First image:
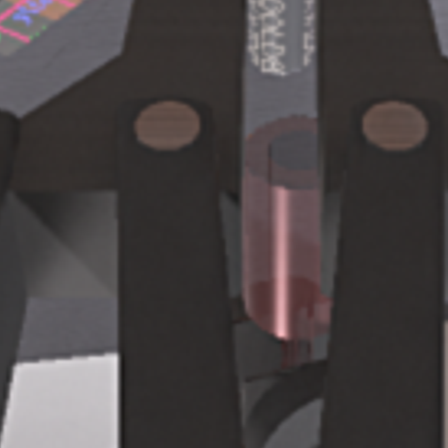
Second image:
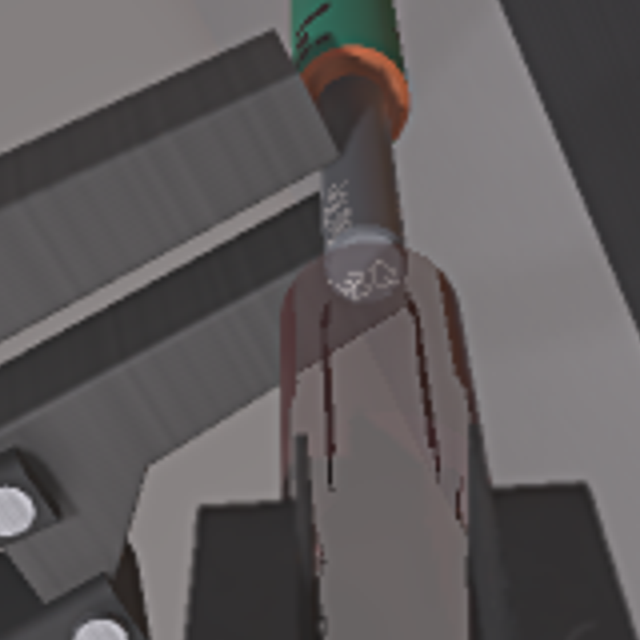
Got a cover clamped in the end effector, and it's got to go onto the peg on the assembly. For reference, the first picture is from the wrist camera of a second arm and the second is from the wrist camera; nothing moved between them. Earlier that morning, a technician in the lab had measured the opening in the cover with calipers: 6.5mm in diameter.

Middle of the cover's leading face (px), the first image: [299, 150]
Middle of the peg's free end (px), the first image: [281, 58]
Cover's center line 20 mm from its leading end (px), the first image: [298, 291]
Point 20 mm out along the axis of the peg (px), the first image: [281, 211]
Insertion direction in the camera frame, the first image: [0.00, -0.86, -0.51]
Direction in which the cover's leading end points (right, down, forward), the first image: [0.00, -0.86, -0.51]
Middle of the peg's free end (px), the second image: [366, 267]
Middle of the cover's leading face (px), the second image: [370, 324]
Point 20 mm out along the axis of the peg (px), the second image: [380, 411]
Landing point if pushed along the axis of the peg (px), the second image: [362, 242]
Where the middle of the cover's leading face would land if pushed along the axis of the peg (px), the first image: [299, 54]
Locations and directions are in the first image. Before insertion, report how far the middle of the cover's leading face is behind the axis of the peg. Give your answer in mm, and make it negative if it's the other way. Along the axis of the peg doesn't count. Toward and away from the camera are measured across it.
0.6
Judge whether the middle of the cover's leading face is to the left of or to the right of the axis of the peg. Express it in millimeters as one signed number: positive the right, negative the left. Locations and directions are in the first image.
1.9
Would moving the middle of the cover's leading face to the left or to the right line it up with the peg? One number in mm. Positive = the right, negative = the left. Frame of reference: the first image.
-1.9
